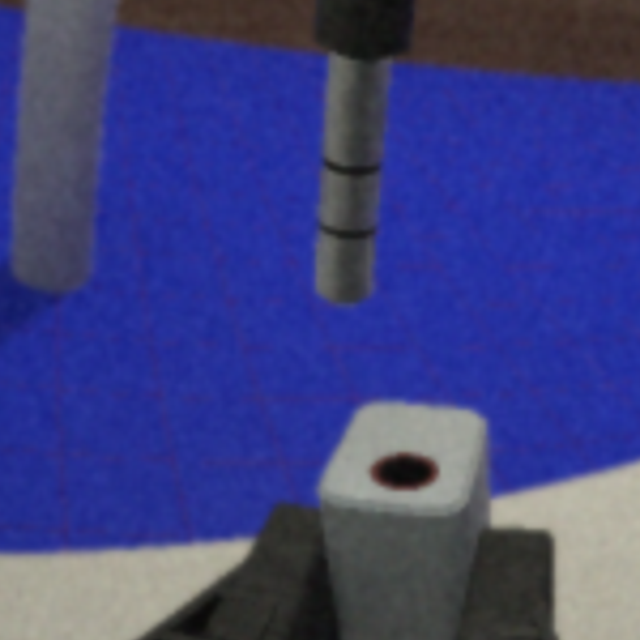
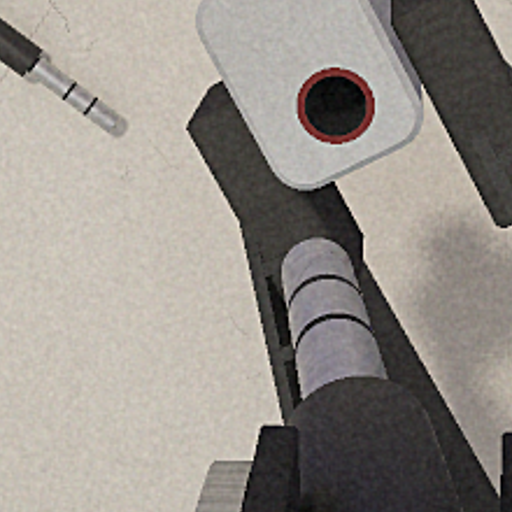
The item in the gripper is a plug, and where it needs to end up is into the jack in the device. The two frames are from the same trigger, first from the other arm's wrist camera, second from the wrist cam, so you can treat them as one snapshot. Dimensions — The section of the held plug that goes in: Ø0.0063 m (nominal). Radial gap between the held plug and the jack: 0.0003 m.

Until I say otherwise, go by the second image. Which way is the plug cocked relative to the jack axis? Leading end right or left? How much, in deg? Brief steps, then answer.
Leading end at (315, 267)
30 mm back along its center line: (358, 444)
If it were straight, that would be at (285, 437)
The difference has a component of 72.7 px right
At about 15.19 px/mm, that's 72.7 / 15.19 = 4.8 mm
Its rear end leans asin(4.8 / 30) = 9° that way, so its leading end points left
Answer: 9° left
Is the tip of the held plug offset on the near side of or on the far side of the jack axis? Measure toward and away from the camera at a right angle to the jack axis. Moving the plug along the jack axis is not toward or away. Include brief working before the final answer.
The second image: leading end at (315, 267), jack at (335, 106)
The first image: leading end at (343, 295), jack at (404, 471)
Let g be the gap along the axis, d the offset away from the second image's camera, and s the offset to the right in the second image
s ≈ 1.0 mm
In the second image it looks 14.6 mm out along the axis: 0.25 g + 0.97 d - 0.01 s = 14.6
In the first image it looks 20.0 mm out along the axis: 0.82 g - 0.35 d - 0.45 s = 20.0
Solving: g = 28.3 mm, d = 7.8 mm
Answer: Far side
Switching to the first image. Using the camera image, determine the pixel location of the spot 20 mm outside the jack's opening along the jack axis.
(395, 337)
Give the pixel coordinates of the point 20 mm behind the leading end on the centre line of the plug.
(354, 132)
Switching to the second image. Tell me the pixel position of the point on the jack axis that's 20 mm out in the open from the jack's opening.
(325, 157)
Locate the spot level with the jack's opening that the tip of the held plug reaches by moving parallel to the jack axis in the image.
(332, 173)
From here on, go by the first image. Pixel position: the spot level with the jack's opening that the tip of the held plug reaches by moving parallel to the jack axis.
(360, 498)
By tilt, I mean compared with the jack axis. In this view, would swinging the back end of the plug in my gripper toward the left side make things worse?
No
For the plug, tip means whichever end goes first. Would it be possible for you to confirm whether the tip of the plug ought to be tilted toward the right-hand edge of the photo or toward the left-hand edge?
It ought to be tilted toward the right-hand edge.
